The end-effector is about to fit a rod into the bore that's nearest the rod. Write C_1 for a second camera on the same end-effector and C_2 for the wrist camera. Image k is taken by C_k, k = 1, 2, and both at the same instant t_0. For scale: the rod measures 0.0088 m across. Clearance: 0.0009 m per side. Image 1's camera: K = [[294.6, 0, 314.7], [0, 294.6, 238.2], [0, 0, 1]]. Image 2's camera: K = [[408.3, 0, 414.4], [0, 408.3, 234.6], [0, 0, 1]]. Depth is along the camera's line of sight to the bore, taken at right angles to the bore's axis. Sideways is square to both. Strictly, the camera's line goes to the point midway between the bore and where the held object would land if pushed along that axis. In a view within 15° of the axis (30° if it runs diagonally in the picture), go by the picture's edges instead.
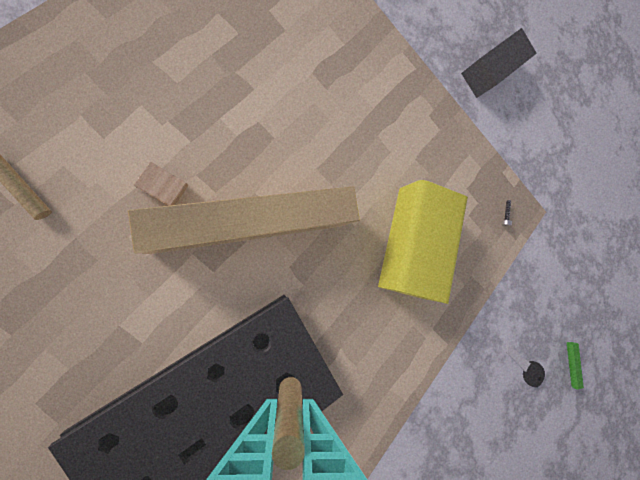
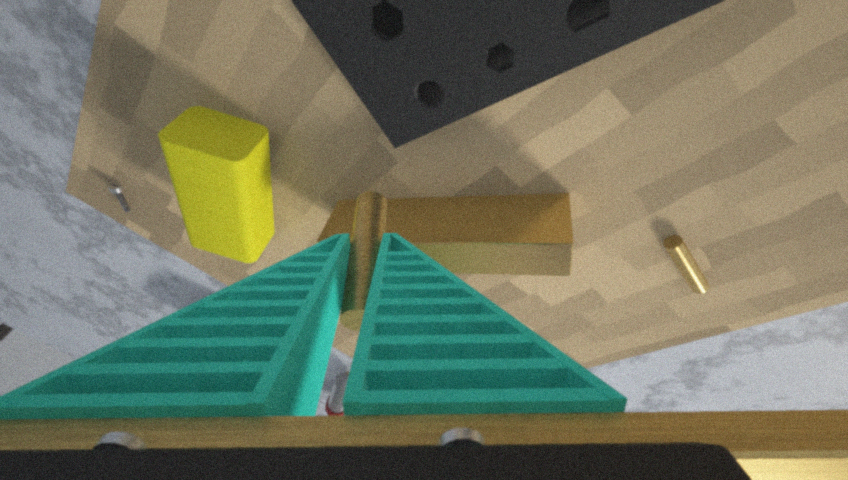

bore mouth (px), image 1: (261, 342)
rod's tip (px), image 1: (290, 388)
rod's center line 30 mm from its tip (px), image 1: (288, 431)
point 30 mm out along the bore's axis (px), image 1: (268, 358)
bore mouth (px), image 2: (428, 94)
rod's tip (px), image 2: (371, 202)
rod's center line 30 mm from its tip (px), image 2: (363, 285)
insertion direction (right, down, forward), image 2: [0.21, -0.70, 0.69]
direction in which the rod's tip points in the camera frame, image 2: [-0.01, -0.71, 0.70]
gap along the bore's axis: 69.0 mm
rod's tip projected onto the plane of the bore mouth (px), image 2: (419, 93)
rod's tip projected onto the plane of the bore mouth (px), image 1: (268, 342)
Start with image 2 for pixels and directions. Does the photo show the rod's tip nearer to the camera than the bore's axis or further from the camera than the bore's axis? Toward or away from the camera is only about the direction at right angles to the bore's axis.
further
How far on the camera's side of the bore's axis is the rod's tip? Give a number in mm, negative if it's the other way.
-1.6
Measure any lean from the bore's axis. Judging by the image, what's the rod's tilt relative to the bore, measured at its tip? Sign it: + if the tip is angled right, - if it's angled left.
-12°
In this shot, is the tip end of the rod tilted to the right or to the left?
It's tilted to the left.
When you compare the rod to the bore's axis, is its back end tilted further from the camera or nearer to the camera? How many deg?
nearer, 4 degrees
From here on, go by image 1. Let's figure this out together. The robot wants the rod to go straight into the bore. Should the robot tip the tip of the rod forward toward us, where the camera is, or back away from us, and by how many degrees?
Forward toward us, 5 degrees.
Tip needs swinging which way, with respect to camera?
Toward the camera.
